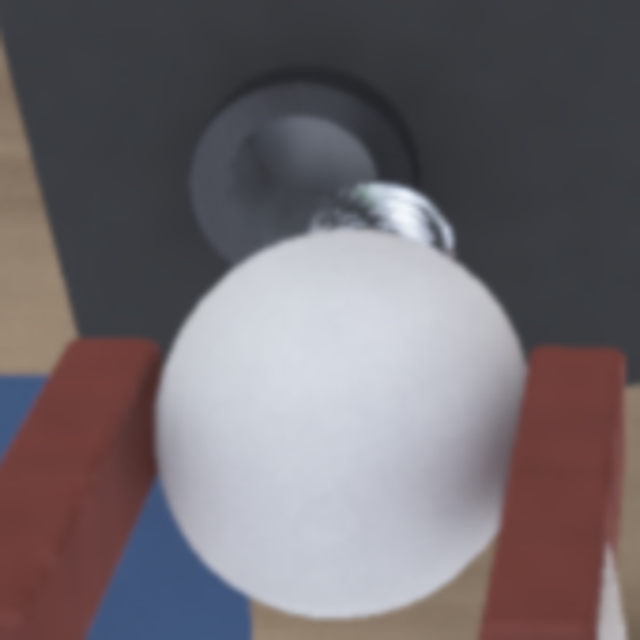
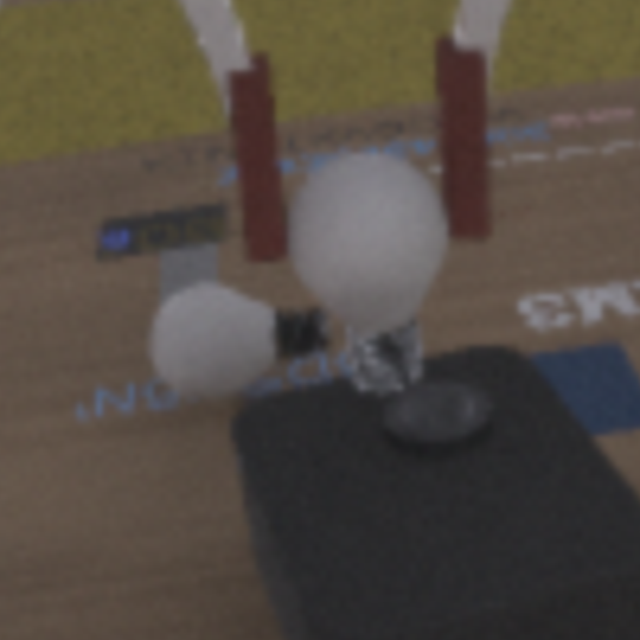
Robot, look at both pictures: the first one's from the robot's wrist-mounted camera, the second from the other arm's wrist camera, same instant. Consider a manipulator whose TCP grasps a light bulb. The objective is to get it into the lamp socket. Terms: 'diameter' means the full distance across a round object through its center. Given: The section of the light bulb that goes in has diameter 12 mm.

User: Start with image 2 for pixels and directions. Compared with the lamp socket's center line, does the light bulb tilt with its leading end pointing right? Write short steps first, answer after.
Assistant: Leading end at x=390, y=376
30 mm back along its center line: x=364, y=215
If it were straight, that would be at x=371, y=212
The difference has a component of 7.4 px left
At about 6.38 px/mm, that's 7.4 / 6.38 = 1.2 mm
Its back end leans asin(1.2 / 30) = 2° that way, so its leading end points right
Answer: Yes
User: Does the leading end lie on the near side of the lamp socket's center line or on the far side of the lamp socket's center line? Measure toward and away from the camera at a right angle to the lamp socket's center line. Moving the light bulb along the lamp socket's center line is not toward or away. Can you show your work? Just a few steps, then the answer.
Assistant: Image 2: leading end at x=390, y=376, lamp socket at x=437, y=410
Image 1: leading end at x=379, y=249, lamp socket at x=302, y=187
Let g be the gap along the axis, d the offset away from image 2's camera, and s the offset to the right in image 2
s ≈ -7.2 mm
In image 2 it looks 6.5 mm out along the axis: 0.85 g + 0.53 d + 0.01 s = 6.5
In image 1 it looks 2.5 mm out along the axis: 0.44 g + 0.86 d + 0.26 s = 2.5
Solving: g = 6.7 mm, d = 1.7 mm
Answer: Far side
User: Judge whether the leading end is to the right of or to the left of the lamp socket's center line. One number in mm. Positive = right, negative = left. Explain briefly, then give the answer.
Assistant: Leading end at x=390, y=376, lamp socket at x=437, y=410
Gap along the axis ≈ 6.6 mm
Pushed straight in, it lands at x=394, y=409
Its miss has a component of 42.9 px left
Scale that way ≈ 5.93 px/mm
Offset = 42.9 / 5.93 = 7.2 mm
Answer: -7.2
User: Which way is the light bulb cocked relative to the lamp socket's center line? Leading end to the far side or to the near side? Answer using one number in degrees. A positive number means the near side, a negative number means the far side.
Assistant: -1
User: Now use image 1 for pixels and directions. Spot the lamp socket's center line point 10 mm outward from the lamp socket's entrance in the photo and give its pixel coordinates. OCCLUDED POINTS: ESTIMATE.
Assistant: x=282, y=242
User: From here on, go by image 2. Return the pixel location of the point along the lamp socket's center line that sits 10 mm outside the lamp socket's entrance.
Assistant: x=432, y=359
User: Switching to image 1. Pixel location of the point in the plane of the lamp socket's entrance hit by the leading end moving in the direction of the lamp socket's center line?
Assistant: x=389, y=212
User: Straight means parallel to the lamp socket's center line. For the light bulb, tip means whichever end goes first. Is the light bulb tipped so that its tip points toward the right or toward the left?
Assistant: Its tip points toward the left.
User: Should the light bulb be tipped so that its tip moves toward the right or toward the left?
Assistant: Its tip should move toward the right.
